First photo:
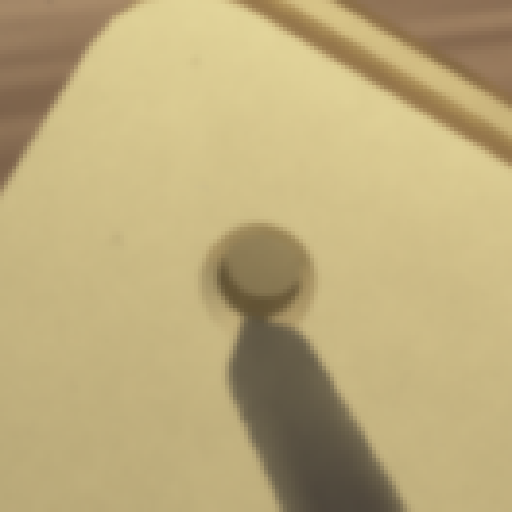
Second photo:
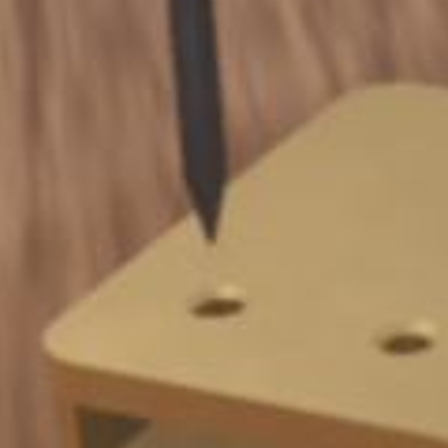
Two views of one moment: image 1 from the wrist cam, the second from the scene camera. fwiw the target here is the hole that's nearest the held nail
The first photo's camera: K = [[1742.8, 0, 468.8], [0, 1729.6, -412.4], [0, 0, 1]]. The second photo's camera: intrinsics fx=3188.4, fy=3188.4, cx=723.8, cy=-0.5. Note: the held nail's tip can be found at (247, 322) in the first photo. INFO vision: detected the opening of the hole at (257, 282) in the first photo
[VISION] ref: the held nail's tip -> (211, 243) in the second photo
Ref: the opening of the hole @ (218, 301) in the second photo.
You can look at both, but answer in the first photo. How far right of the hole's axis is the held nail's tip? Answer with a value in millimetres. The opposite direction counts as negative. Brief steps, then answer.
Tip at (247, 322), hole at (257, 282)
Gap along the axis ≈ 8.2 mm
Pushed straight in, it lands at (259, 281)
Its miss has a component of 1.8 px right
Scale that way ≈ 13.47 px/mm
Offset = 1.8 / 13.47 = 0.1 mm
Final answer: 0.1
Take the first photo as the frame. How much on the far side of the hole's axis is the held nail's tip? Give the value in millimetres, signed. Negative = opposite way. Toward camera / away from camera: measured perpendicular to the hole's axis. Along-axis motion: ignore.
-0.1
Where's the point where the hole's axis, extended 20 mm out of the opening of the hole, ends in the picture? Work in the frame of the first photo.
(223, 391)
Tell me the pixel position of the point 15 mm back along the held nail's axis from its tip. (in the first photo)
(290, 408)
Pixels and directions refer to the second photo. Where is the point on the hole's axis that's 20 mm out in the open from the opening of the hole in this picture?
(202, 159)
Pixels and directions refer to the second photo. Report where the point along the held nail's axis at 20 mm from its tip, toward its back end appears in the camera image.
(197, 86)
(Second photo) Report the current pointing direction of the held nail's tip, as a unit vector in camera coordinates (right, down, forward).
[0.07, 0.99, 0.11]
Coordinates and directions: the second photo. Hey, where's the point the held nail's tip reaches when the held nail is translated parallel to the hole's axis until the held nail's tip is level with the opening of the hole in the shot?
(218, 300)
